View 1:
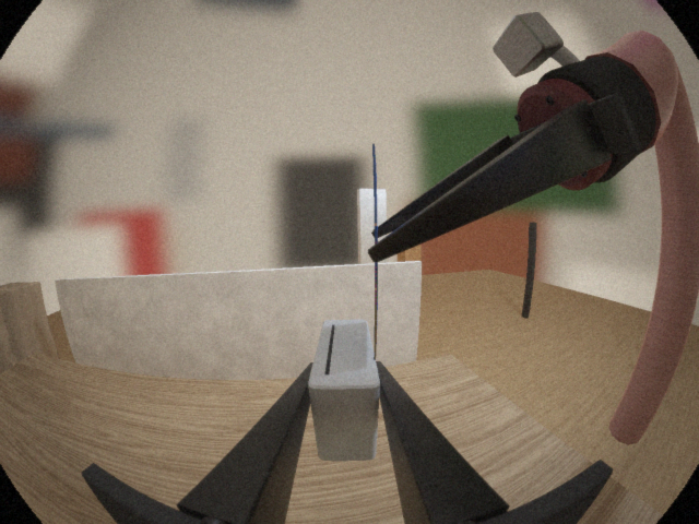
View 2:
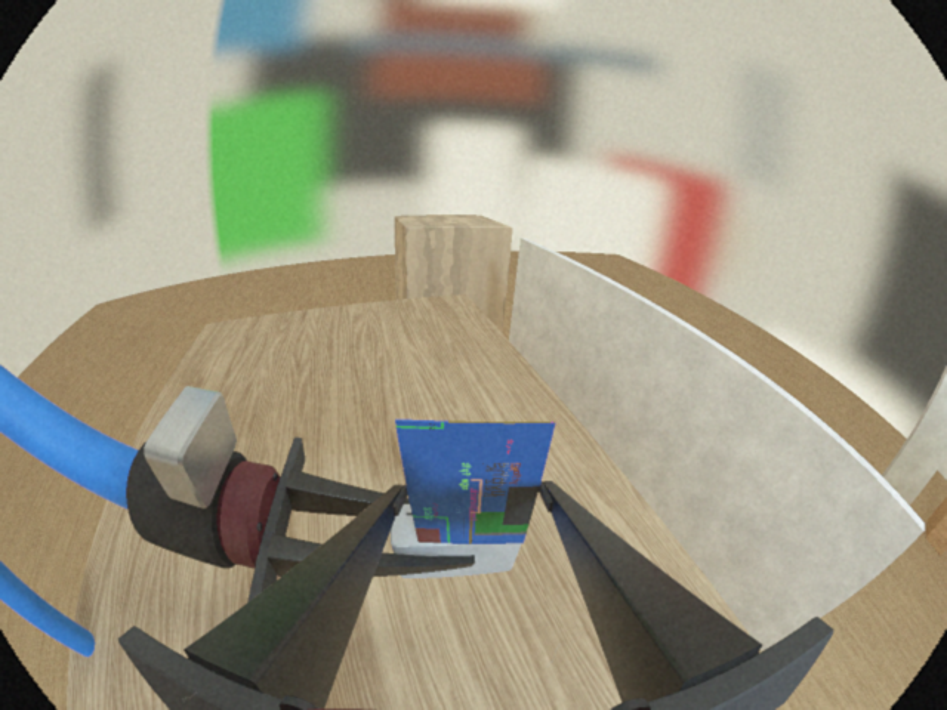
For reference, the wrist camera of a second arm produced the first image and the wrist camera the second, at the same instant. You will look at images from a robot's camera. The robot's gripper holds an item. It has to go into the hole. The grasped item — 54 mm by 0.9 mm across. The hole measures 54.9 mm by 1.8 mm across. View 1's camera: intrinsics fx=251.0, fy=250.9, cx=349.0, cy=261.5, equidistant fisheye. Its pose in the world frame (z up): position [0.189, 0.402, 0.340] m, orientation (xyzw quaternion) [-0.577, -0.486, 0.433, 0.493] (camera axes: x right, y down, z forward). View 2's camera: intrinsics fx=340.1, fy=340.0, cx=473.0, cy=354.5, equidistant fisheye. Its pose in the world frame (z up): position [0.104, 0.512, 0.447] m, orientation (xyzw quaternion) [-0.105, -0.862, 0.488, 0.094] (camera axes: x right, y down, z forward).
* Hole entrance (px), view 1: (330, 344)
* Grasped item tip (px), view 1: (376, 332)
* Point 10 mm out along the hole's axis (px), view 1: (329, 326)
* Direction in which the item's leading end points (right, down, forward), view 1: [0.02, 0.98, 0.17]
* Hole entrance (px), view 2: (455, 511)
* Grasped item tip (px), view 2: (470, 543)
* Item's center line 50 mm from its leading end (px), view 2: (473, 487)
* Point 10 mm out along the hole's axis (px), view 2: (455, 502)
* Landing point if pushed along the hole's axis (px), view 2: (470, 546)
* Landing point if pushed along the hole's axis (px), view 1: (375, 339)
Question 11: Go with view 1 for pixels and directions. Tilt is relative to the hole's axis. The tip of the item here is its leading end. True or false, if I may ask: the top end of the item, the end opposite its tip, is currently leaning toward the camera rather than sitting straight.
True
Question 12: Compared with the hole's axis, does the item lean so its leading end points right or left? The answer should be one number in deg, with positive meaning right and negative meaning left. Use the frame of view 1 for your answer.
0
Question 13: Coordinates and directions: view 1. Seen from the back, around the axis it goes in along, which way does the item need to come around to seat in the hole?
Counterclockwise
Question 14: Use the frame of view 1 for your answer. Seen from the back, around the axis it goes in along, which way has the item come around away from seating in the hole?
Clockwise
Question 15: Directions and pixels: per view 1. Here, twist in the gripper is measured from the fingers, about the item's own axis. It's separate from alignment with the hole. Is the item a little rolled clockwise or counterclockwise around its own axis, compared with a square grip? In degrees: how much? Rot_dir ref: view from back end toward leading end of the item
0 degrees
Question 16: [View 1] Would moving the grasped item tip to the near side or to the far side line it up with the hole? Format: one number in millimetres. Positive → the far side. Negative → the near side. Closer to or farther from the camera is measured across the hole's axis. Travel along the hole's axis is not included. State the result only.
-6.0
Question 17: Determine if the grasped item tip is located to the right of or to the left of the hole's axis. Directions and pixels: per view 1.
Right
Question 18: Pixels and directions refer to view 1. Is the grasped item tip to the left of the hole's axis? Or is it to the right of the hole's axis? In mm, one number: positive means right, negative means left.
23.1
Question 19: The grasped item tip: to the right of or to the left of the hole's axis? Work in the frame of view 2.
Right
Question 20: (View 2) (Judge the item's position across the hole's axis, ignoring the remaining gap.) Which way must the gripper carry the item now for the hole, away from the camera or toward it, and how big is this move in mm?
Away from the camera, 21.9 mm.
